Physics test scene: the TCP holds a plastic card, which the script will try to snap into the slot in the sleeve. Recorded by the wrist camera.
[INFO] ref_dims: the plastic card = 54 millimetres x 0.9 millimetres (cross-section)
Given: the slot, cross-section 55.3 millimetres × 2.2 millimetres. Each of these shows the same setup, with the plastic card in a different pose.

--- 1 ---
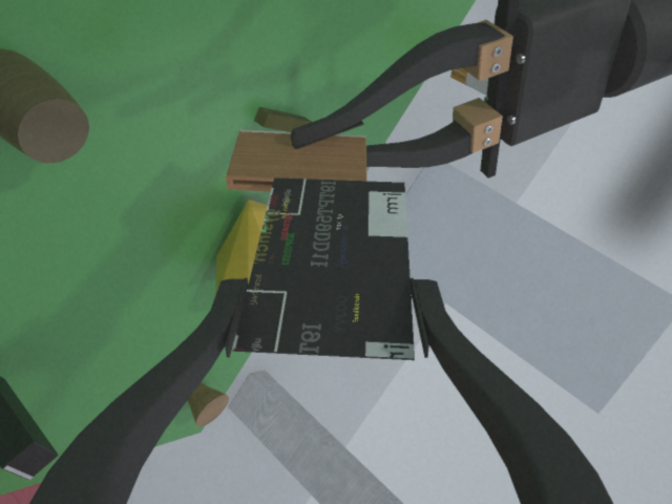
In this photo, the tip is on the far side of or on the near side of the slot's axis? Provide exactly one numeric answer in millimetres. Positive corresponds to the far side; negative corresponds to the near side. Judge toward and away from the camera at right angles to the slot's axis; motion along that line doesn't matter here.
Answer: -9.3

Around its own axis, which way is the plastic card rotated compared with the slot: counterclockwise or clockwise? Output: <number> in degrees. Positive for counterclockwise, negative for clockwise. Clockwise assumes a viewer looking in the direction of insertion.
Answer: 2.2

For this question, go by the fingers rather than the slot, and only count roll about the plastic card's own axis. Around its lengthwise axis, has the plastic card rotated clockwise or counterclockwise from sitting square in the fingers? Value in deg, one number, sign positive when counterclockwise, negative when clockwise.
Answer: 0.0

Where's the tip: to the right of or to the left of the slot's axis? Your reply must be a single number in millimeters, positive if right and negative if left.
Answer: 17.7

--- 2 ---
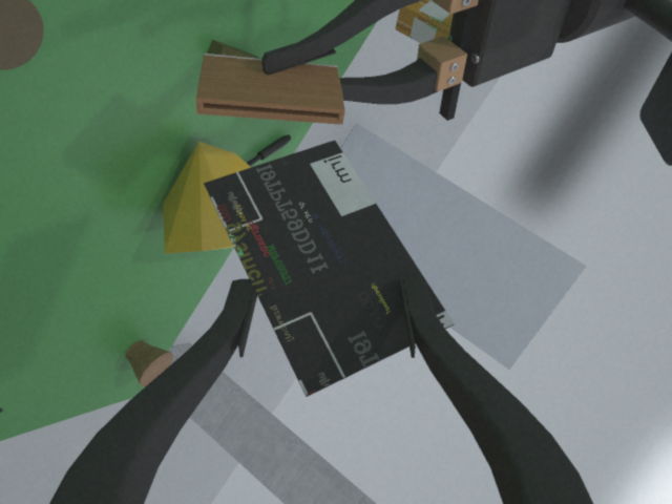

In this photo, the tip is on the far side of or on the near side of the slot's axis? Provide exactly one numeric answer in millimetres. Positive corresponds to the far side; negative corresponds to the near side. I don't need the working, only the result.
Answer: 3.1

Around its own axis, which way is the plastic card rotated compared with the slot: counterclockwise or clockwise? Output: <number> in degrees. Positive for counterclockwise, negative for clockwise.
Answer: 6.2

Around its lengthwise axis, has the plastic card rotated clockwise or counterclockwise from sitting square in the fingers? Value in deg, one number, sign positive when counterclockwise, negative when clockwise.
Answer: -6.4

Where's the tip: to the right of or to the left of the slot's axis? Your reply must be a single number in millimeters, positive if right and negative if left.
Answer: -0.1

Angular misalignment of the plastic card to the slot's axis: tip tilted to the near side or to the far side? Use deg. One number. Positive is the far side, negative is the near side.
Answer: -12.6

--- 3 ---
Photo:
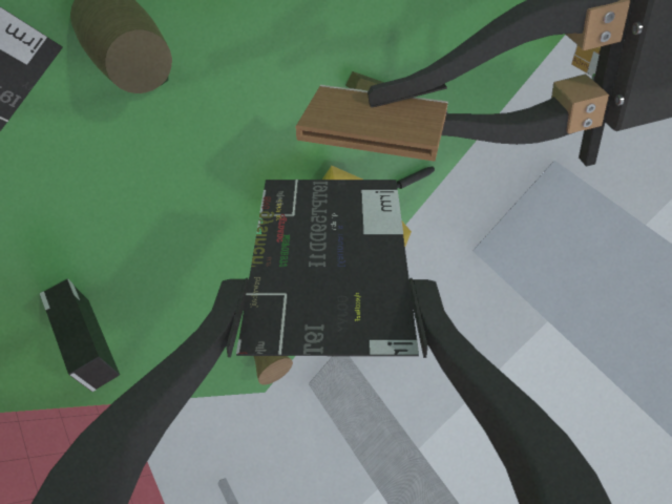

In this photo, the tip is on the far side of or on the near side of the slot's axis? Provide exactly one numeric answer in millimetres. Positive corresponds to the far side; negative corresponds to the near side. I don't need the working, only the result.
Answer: 11.2

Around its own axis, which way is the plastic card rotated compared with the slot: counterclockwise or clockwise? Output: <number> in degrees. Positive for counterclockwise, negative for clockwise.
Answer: 0.0

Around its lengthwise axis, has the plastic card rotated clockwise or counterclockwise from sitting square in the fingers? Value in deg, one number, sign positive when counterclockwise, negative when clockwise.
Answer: 0.0

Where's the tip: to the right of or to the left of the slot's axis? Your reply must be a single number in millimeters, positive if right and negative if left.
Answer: -6.7

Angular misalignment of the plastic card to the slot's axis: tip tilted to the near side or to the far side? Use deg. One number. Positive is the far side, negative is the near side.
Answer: 5.8

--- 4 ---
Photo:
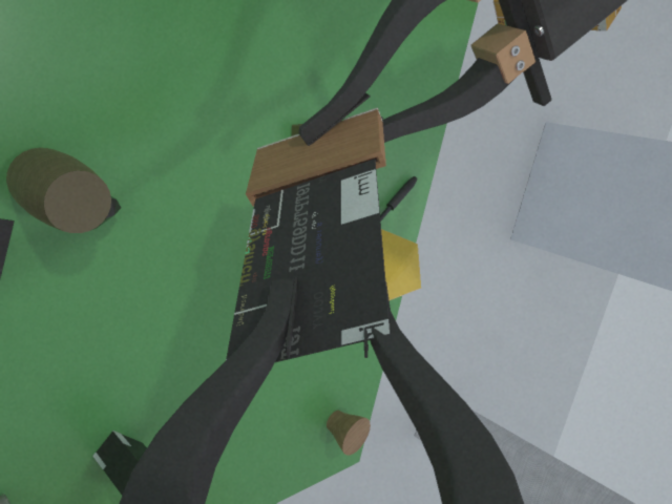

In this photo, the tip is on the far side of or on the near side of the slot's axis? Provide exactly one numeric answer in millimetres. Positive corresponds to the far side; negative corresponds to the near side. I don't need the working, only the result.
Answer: -0.4

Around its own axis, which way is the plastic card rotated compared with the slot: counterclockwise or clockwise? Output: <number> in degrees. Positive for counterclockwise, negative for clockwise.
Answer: 1.4

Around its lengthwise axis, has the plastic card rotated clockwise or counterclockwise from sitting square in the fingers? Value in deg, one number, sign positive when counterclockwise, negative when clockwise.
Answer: 22.4

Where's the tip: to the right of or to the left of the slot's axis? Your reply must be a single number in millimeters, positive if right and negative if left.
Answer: -0.2

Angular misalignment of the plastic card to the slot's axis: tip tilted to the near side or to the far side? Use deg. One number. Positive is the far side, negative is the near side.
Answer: -2.1

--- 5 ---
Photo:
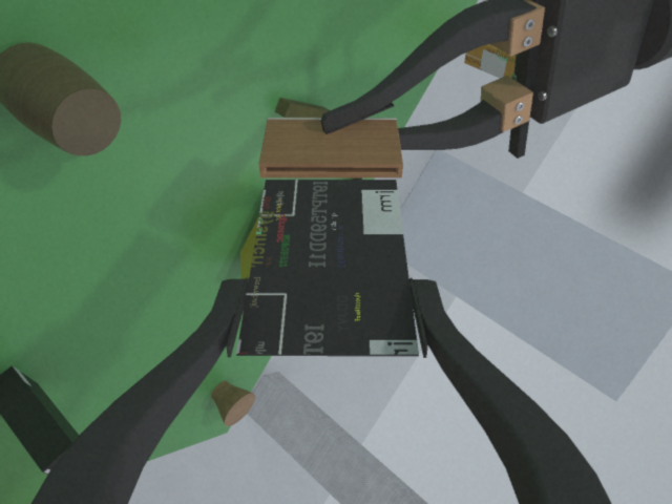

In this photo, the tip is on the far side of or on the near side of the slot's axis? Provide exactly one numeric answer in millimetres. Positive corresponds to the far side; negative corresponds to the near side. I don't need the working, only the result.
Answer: 0.0

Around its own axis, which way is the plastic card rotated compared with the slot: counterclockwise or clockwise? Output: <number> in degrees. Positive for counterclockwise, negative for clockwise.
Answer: 0.0

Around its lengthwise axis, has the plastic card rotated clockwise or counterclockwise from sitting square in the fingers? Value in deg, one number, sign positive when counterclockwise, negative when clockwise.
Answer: 0.0

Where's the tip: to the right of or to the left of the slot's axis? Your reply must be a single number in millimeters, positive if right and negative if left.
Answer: 0.0

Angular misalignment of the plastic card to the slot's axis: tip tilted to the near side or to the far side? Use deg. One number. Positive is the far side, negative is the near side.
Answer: 0.0

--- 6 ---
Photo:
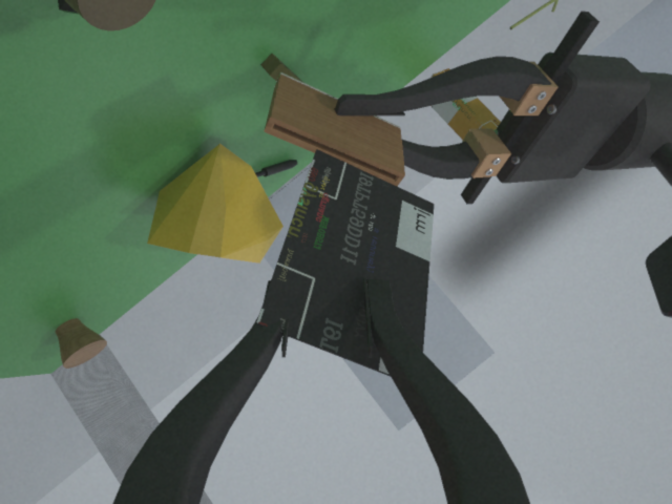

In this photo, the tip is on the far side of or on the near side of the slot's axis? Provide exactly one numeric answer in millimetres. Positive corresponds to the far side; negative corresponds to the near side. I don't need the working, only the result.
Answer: 7.9

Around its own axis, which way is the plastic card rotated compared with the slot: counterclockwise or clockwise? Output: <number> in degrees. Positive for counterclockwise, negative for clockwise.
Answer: 2.3

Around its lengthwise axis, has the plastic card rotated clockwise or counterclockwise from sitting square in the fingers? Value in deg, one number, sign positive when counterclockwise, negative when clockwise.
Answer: -23.3

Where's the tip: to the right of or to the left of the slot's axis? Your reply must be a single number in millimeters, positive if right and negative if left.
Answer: 16.2

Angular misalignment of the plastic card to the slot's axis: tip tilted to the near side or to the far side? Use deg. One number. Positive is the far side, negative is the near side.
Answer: -1.3

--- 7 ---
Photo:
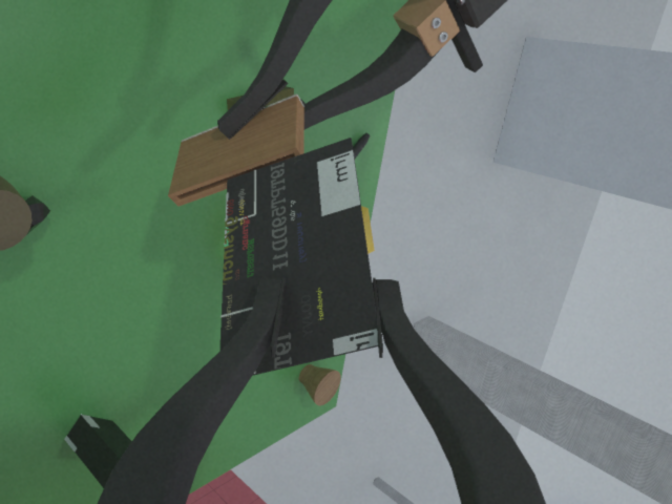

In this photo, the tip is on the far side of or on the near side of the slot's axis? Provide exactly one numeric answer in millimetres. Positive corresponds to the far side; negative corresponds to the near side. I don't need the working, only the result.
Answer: -13.9

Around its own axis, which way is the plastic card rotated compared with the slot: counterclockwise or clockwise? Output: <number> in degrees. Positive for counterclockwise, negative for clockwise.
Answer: -1.5

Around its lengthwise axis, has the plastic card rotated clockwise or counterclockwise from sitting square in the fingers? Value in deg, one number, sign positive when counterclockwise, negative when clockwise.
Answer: 21.1

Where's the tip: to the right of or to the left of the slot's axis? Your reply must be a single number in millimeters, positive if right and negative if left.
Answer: 20.5

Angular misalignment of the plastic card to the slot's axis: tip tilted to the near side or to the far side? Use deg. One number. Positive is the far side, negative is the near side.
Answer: -5.3

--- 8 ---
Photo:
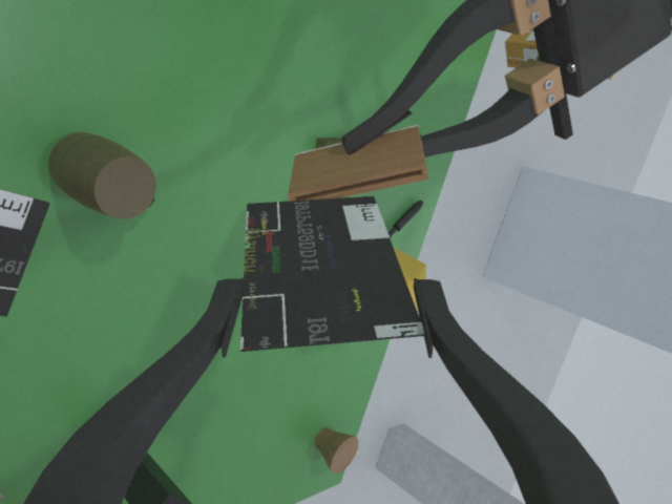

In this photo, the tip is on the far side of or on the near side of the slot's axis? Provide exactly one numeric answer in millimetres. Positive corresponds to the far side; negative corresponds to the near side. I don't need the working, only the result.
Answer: 4.7

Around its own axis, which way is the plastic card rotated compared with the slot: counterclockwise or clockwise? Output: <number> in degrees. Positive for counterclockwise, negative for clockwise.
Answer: -15.5

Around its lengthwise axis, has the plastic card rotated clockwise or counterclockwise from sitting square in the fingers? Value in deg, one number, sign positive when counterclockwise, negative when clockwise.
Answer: 0.2

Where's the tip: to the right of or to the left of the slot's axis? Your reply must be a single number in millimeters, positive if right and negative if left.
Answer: -19.1

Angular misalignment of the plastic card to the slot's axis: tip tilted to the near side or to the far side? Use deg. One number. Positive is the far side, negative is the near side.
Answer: 5.1
